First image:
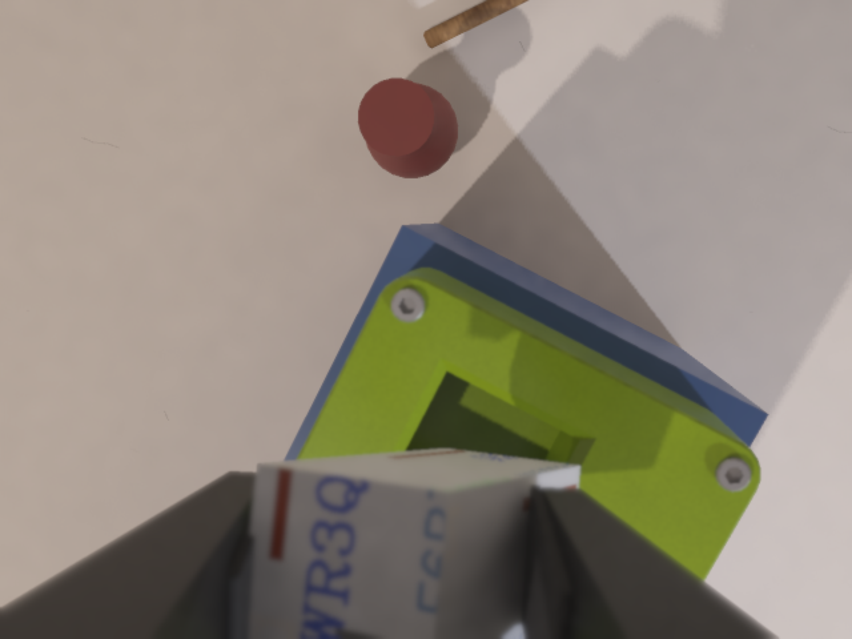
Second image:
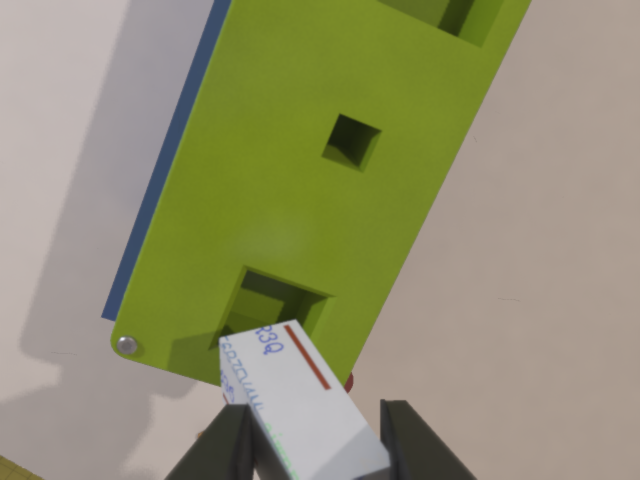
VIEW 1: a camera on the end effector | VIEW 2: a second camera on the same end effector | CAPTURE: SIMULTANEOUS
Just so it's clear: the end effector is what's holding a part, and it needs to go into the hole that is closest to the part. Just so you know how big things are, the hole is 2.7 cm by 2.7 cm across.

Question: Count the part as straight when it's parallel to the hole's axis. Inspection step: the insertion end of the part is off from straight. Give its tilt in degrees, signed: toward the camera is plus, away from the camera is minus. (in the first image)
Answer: -10°
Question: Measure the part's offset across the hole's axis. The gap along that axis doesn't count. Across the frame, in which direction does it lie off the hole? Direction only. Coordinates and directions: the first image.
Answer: right
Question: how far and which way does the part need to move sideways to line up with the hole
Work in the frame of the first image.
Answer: 5.0 mm left
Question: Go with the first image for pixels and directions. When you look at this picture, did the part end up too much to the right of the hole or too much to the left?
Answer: right
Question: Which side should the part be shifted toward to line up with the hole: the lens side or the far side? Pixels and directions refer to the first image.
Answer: the lens side
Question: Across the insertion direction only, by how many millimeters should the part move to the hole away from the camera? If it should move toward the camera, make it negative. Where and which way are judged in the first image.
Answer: -1.7 mm
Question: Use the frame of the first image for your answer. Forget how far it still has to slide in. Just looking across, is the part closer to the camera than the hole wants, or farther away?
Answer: farther away
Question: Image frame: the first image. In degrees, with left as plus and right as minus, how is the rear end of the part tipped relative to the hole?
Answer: +18°
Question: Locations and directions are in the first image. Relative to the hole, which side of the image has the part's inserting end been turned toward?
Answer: Right
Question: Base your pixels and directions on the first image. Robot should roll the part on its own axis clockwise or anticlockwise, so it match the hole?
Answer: clockwise
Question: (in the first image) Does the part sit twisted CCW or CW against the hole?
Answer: It sits twisted 24° CCW.
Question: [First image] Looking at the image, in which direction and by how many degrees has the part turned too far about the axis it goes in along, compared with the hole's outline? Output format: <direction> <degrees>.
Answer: counterclockwise 24
